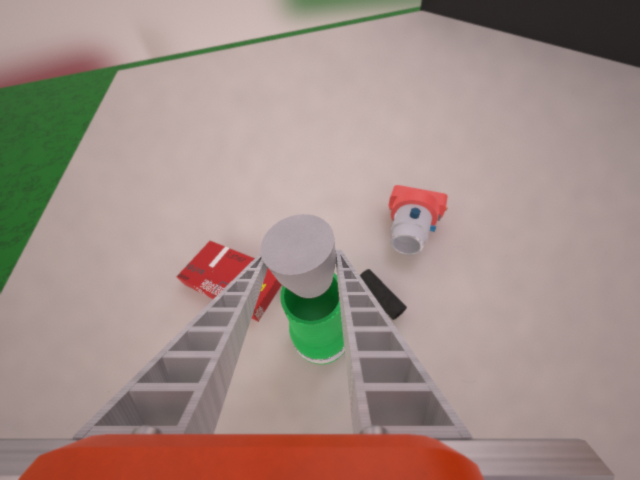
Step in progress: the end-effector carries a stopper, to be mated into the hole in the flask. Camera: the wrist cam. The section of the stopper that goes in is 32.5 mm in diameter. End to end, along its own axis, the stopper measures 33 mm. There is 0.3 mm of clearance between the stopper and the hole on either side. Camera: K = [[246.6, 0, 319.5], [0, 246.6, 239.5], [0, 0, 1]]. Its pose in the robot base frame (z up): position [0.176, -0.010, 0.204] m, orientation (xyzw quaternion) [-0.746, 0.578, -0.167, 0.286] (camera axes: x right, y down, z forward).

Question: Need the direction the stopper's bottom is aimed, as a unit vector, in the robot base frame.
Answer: [0.03, -0.08, -1.00]
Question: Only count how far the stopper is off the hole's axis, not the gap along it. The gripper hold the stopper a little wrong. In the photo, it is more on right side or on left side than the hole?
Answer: Right side
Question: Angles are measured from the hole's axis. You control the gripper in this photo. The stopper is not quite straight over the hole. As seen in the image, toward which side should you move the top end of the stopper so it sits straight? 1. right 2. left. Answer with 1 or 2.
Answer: 1
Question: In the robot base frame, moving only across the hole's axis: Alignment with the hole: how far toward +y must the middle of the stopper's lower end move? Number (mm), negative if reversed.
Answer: -0.7
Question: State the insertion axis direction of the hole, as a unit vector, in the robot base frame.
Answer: [0.00, 0.00, -1.00]
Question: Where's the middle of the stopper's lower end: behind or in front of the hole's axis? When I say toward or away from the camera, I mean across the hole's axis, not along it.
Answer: behind
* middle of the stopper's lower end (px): (310, 277)
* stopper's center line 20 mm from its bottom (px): (303, 257)
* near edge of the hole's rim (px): (318, 319)
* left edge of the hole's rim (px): (284, 299)
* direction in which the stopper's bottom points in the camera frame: [0.16, 0.61, 0.78]
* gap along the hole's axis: 11.3 mm
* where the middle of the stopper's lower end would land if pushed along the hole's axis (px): (312, 286)
